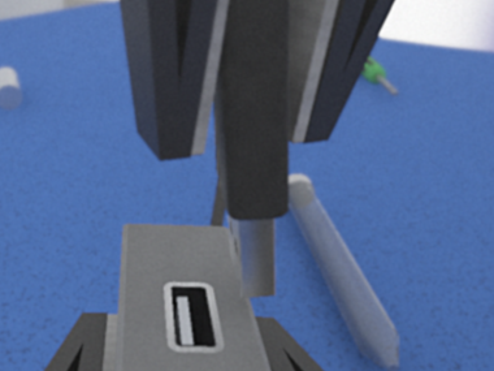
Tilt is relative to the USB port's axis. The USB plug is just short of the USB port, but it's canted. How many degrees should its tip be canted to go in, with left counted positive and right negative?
+7.2°
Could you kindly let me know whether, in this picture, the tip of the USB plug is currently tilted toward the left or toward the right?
The tip is tilted toward the right.
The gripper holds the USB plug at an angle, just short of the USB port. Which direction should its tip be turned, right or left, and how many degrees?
Left, 7.2 degrees
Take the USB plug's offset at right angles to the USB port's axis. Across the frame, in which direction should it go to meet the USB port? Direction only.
left
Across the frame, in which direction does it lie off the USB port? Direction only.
right
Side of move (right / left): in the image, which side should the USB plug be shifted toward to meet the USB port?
Left
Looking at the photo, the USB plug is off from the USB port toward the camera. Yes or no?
No
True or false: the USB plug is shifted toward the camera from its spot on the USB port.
False
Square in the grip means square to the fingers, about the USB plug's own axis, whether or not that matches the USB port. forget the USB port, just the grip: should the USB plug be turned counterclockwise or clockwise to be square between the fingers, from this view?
counterclockwise
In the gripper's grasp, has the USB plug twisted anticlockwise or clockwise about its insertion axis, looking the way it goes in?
Clockwise
